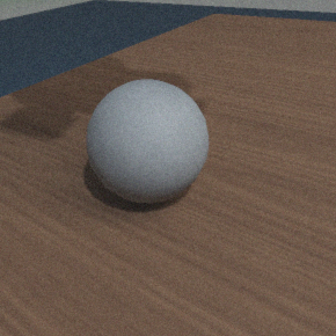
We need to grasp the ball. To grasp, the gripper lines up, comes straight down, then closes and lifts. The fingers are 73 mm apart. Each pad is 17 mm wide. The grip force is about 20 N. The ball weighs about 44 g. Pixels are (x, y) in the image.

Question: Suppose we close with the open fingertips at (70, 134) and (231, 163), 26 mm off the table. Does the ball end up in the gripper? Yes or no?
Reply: Yes
